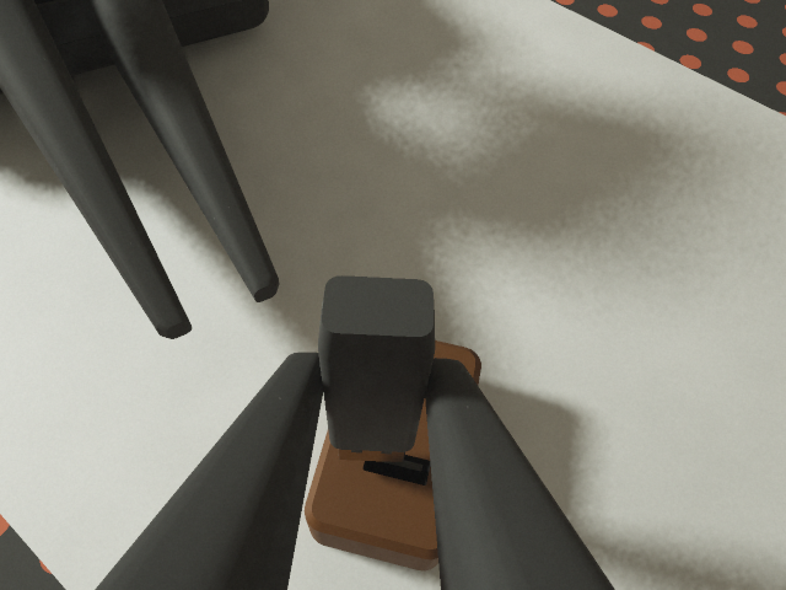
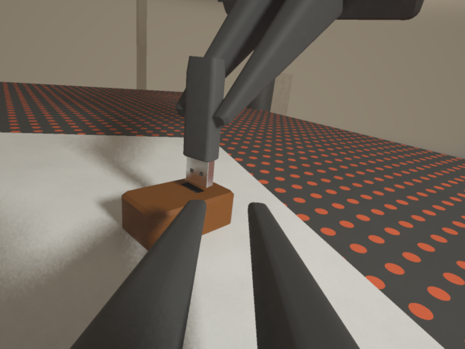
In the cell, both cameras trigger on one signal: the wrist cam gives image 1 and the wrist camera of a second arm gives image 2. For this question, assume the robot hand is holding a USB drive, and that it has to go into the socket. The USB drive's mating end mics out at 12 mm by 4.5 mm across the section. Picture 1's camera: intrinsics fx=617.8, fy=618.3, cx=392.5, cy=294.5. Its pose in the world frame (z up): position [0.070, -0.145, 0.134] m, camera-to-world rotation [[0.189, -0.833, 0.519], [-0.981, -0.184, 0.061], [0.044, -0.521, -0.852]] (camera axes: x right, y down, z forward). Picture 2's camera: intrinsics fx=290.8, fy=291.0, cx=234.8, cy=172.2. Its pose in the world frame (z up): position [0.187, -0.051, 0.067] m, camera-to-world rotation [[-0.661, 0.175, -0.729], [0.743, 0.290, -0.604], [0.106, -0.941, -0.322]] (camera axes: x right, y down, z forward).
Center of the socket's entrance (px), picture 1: x=397, y=465
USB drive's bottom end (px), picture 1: x=371, y=449
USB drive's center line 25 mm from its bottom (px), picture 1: x=374, y=396
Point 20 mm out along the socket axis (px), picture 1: x=403, y=430
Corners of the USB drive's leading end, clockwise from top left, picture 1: x=340, y=436, x=404, y=439, x=403, y=462, x=338, y=460
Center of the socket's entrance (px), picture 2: x=192, y=187
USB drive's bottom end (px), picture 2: x=199, y=183
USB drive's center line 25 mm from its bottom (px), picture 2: x=202, y=126
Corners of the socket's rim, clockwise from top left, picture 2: x=179, y=184, x=188, y=182, x=205, y=191, x=196, y=193
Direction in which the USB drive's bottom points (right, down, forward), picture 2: [-0.10, 0.94, 0.34]
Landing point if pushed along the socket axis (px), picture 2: x=198, y=191
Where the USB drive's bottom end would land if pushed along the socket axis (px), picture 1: x=371, y=456
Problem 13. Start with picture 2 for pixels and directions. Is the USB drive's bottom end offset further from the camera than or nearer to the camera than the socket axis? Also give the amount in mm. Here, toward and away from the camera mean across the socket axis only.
4.3 mm nearer
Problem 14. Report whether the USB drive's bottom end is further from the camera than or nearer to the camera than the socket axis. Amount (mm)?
4.3 mm nearer
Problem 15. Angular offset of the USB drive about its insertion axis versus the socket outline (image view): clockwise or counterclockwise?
counterclockwise
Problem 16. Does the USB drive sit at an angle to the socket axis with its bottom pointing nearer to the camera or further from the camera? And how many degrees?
1° further
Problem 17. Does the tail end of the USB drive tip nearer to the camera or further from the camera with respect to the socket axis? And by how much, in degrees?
1° nearer
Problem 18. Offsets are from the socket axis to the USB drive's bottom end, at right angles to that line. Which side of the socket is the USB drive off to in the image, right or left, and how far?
Right, 2.9 mm
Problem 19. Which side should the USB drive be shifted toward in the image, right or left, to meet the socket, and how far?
Left, 2.9 mm
